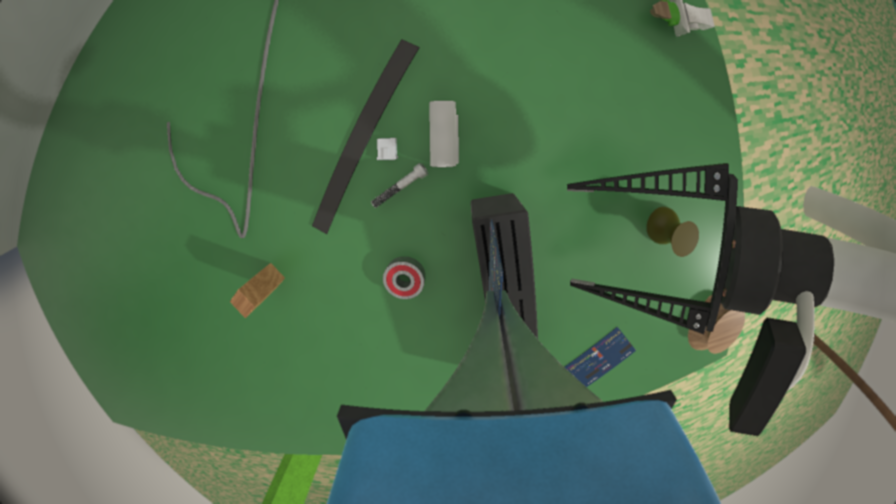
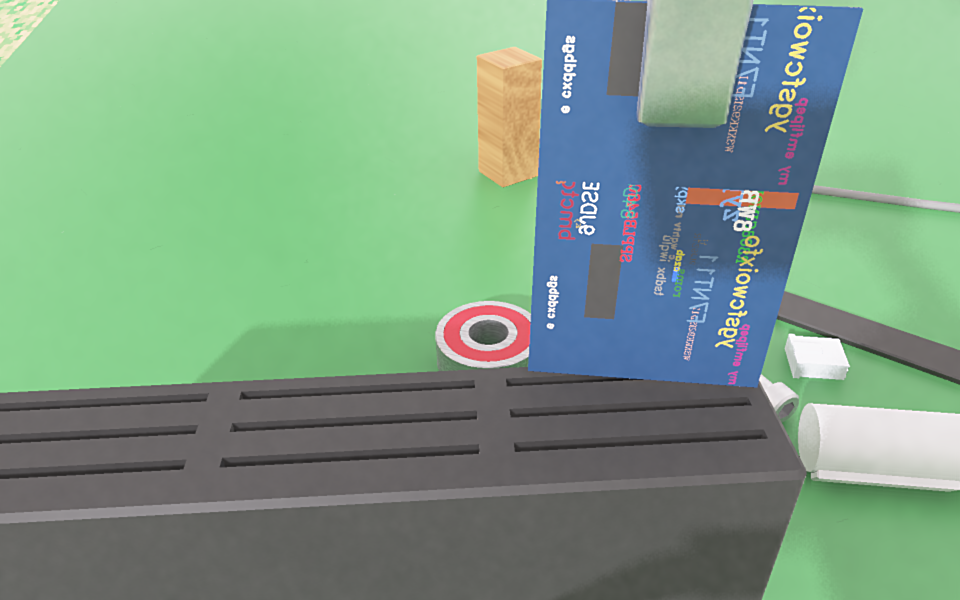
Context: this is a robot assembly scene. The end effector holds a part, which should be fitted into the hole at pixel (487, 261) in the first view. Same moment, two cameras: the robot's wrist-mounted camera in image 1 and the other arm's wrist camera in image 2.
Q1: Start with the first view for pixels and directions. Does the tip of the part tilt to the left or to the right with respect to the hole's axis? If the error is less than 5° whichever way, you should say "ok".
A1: ok
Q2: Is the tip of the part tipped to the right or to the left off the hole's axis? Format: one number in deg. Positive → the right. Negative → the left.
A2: +1
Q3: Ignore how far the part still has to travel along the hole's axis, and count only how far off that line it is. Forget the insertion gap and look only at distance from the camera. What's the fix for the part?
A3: Move it away from the camera.
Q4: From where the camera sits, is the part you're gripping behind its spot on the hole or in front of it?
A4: In front
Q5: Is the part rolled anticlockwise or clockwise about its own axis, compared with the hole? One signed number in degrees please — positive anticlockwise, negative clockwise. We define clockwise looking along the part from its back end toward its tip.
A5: -9
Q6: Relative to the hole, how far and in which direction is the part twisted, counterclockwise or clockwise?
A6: It's twisted 9° clockwise.
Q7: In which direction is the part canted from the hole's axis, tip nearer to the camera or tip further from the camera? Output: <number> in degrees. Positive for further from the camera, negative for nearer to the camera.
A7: +1
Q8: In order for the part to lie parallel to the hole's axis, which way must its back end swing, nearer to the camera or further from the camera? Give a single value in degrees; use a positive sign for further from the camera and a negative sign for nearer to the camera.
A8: +1
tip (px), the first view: [490, 256]
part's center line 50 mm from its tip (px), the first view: [494, 288]
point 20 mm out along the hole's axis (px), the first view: [489, 273]
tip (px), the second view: [640, 378]
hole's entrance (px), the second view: [621, 376]
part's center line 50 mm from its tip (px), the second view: [671, 189]
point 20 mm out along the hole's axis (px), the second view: [629, 310]
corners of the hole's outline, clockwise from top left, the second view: [505, 378], [733, 367], [737, 375], [506, 386]
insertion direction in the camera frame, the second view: [0.02, 0.81, 0.59]
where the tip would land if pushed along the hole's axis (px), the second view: [640, 382]
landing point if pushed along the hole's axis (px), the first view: [490, 255]
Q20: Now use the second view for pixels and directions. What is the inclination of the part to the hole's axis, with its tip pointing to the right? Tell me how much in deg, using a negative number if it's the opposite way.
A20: -1
